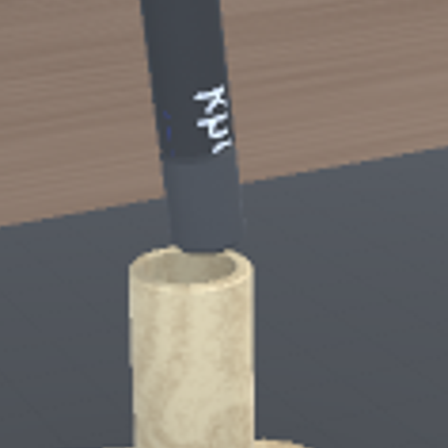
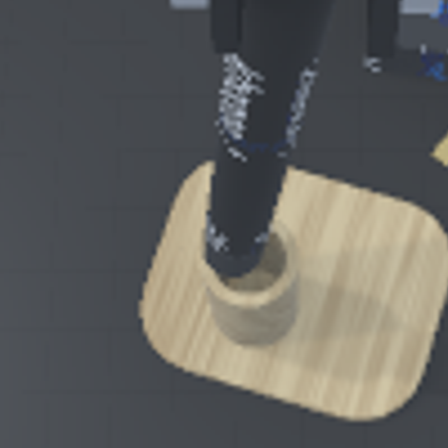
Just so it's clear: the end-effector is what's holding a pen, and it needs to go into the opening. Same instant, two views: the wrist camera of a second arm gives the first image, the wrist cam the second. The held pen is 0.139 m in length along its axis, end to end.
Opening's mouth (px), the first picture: [189, 266]
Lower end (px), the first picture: [208, 243]
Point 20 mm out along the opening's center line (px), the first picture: [186, 119]
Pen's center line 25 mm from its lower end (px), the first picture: [186, 59]
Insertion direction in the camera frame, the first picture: [0.05, 0.92, 0.38]
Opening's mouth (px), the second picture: [248, 258]
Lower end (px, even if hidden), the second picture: [232, 249]
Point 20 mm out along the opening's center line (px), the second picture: [244, 222]
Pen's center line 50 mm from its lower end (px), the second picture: [254, 146]
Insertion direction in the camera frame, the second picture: [-0.01, 0.26, 0.97]
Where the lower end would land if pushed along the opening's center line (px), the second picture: [233, 254]
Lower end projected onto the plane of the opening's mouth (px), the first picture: [209, 264]

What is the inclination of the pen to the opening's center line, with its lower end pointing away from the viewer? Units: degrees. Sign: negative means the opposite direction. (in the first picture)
2

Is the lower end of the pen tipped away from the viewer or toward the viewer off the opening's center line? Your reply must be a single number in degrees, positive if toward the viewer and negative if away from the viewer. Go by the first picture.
-2

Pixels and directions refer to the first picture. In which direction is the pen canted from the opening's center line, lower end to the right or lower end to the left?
Right

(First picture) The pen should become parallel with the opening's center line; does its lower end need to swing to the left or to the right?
Left

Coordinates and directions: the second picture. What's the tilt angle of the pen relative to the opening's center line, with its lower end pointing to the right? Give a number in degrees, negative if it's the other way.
-6
